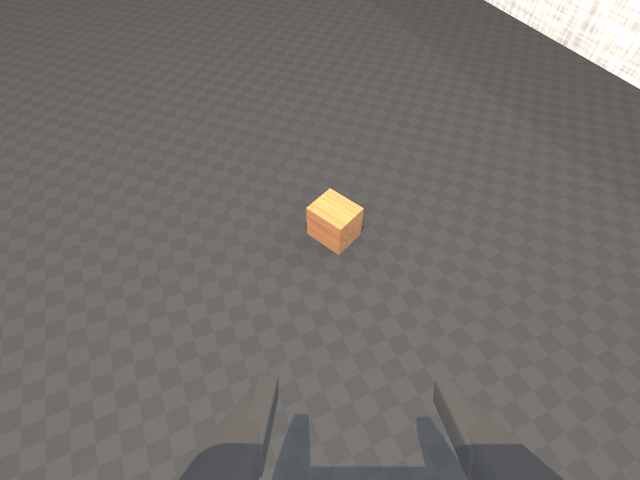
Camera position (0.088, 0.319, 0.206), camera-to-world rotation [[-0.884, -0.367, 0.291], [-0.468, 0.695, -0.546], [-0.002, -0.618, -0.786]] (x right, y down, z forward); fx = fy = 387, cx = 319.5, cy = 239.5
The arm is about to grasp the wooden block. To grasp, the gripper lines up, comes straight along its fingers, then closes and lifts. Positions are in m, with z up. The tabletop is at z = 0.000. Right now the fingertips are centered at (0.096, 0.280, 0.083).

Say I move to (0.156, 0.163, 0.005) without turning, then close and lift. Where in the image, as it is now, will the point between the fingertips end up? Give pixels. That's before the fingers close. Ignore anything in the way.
(339, 227)

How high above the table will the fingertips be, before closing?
0.005 m

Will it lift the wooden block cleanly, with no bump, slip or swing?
Yes

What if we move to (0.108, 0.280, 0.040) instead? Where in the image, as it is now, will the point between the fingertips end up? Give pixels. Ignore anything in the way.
(321, 408)

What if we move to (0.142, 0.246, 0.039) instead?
(292, 308)

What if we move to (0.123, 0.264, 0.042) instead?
(307, 355)
